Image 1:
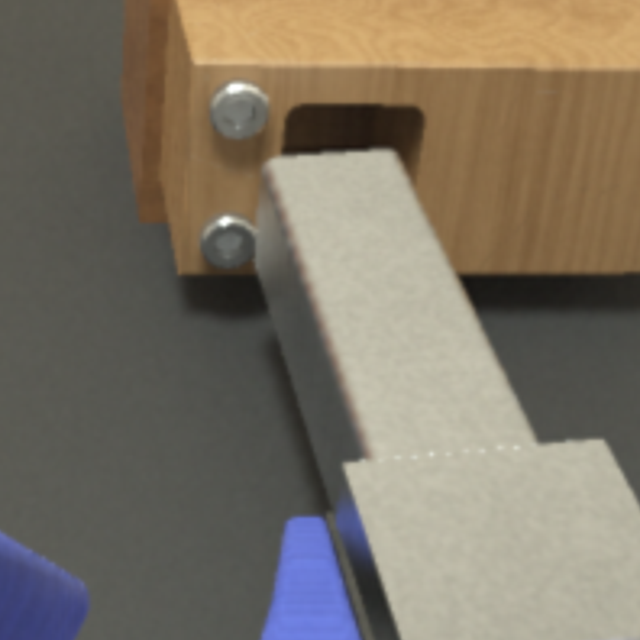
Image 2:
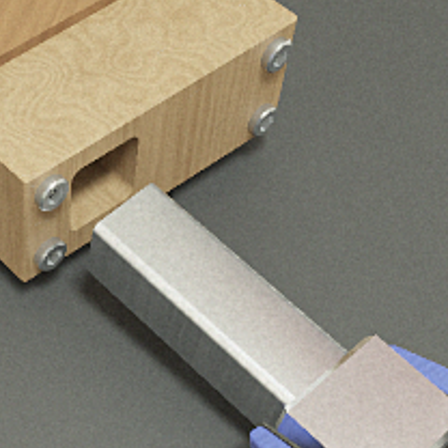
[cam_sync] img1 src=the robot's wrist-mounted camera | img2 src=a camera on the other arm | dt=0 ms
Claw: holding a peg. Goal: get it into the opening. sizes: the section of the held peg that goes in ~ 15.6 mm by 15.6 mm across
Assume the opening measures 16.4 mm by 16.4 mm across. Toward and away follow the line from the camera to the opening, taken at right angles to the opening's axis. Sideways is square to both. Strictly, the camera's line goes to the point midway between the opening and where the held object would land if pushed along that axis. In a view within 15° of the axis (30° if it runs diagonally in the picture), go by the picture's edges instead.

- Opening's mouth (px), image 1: [349, 168]
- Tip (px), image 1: [326, 212]
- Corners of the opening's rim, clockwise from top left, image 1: [286, 103], [427, 104], [409, 229], [274, 229]
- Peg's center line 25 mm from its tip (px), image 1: [385, 362]
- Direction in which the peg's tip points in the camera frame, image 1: [-0.15, -0.57, 0.81]
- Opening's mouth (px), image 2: [103, 184]
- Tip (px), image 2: [119, 227]
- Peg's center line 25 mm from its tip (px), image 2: [217, 315]
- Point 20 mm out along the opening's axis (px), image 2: [175, 246]
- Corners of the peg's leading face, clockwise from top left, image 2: [93, 226], [155, 179], [144, 228], [85, 273]
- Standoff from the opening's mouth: 9.8 mm
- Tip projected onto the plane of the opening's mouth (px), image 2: [85, 197]
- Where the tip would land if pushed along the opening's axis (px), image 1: [311, 171]

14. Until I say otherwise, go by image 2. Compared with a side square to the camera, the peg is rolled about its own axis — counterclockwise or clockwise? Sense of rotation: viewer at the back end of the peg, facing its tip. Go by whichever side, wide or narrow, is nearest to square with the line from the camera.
Clockwise

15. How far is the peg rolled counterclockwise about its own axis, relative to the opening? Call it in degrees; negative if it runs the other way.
+3

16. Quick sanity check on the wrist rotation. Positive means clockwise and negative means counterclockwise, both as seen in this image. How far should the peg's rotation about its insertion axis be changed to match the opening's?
3°

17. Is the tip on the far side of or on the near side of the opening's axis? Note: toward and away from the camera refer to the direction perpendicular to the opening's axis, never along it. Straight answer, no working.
Near side

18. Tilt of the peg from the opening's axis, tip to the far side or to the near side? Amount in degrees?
Near side, 8°

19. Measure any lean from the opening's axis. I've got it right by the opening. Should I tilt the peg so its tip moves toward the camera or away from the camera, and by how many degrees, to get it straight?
Tip away from the camera, 8°

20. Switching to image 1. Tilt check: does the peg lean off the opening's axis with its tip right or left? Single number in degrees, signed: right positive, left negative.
0
